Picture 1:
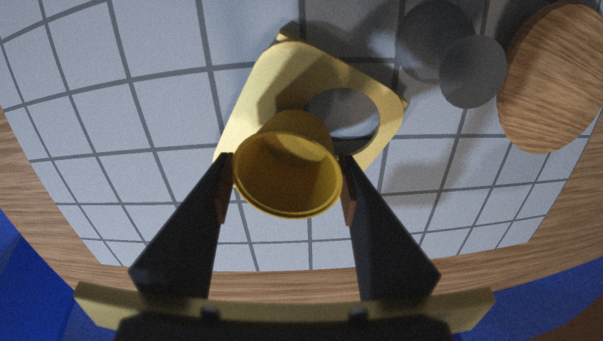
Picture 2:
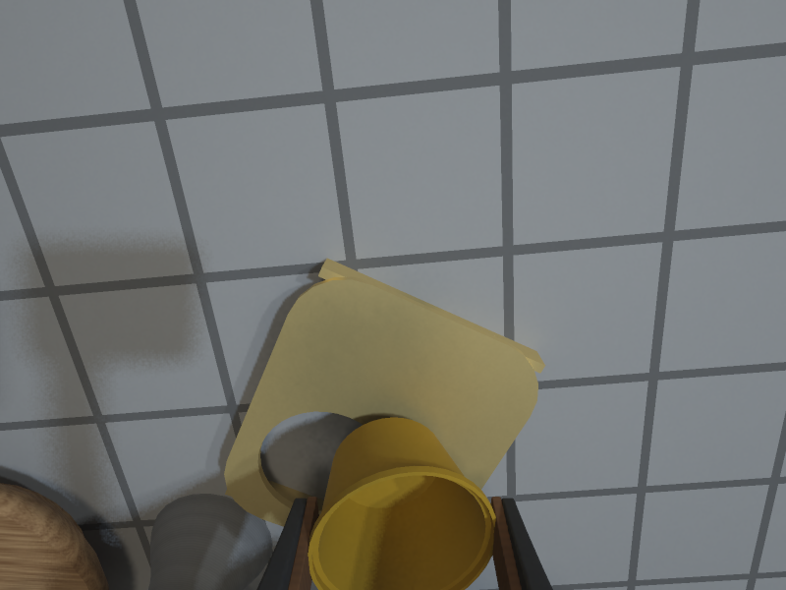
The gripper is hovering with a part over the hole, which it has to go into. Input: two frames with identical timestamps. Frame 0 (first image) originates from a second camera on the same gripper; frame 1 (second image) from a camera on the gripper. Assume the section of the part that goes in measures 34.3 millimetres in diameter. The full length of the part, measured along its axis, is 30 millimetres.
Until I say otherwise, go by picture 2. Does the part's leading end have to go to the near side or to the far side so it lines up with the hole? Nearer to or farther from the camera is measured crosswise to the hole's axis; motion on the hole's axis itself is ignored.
Far side
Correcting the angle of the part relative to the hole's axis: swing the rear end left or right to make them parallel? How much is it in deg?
10° left
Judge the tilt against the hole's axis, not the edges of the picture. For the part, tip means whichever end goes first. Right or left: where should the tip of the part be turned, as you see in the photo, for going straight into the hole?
right
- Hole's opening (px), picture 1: [339, 125]
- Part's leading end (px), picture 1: [296, 140]
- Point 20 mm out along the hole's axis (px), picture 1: [344, 148]
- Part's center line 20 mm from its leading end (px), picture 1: [289, 165]
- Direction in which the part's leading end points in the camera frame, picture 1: [0.14, -0.62, 0.77]
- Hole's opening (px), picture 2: [323, 467]
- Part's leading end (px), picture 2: [388, 464]
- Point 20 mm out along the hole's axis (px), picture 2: [311, 515]
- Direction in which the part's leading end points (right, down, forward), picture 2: [-0.16, -0.35, 0.92]
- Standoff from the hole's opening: 5.8 mm
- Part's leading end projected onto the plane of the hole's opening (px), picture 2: [388, 452]
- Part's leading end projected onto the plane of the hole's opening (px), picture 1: [296, 134]
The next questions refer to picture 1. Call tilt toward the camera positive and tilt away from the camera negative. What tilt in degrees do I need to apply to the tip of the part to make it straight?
+3°
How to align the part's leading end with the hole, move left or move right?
Right
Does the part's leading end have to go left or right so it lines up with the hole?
Right
